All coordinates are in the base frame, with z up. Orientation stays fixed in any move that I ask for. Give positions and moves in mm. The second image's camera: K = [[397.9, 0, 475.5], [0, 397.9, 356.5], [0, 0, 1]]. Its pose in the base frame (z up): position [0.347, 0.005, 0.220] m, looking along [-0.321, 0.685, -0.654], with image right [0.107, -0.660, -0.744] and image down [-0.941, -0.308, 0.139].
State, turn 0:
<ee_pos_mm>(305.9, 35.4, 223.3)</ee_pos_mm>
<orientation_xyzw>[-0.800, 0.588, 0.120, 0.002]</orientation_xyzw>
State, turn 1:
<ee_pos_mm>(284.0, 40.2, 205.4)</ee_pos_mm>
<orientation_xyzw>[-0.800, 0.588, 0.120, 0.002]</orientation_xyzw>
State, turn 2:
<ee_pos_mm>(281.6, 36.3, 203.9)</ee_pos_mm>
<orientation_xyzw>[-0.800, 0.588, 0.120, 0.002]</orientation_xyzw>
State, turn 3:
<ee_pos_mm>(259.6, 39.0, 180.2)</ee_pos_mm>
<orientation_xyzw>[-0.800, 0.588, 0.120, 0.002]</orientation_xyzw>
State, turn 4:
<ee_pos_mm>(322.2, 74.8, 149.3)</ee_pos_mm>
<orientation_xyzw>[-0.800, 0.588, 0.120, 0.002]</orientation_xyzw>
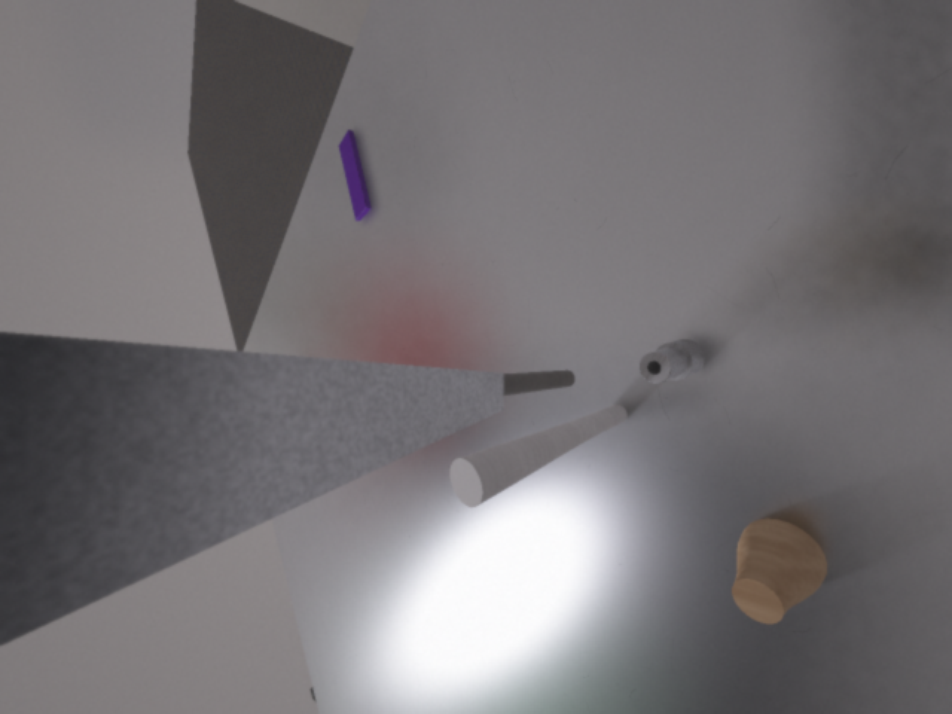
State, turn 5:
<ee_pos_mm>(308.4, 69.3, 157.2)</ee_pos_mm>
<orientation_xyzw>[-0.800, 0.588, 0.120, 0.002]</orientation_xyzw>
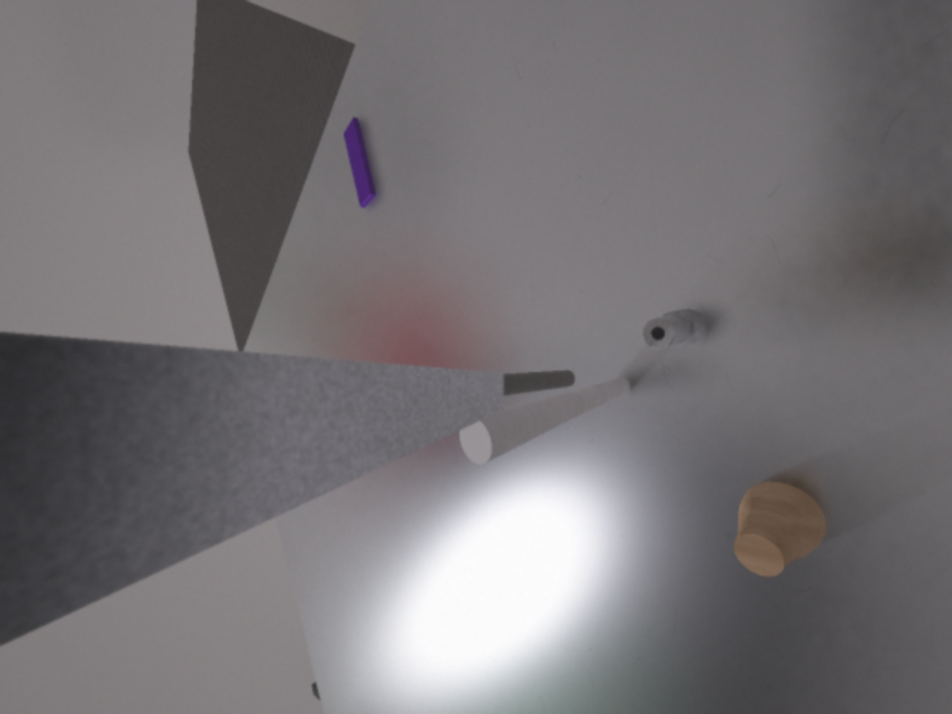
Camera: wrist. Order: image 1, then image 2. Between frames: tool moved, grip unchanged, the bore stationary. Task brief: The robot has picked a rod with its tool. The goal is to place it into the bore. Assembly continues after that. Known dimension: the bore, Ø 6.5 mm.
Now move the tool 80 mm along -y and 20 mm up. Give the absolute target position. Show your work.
Now at (308.4, 69.3, 157.2)
Move by (0.0, -80.0, 20.0)
x: 308.4 + 0.0 = 308.4
y: 69.3 - 80.0 = -10.7
z: 157.2 + 20.0 = 177.2
So: (308.4, -10.7, 177.2)

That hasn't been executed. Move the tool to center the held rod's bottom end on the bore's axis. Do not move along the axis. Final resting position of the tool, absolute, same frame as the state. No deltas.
(316.3, 72.1, 157.2)

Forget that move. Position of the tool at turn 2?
(281.6, 36.3, 203.9)
